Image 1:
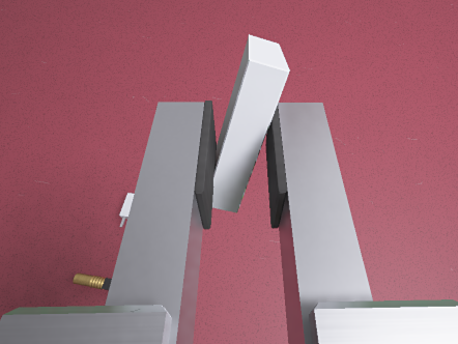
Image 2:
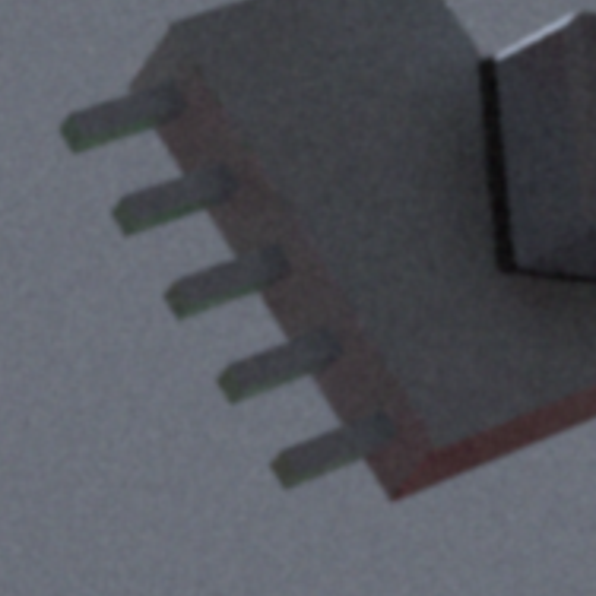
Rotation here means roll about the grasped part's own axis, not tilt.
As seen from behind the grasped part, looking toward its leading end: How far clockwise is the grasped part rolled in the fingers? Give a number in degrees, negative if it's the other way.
16
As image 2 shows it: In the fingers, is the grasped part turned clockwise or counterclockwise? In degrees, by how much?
Counterclockwise, 16°
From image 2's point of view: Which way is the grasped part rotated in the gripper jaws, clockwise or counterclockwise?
Counterclockwise
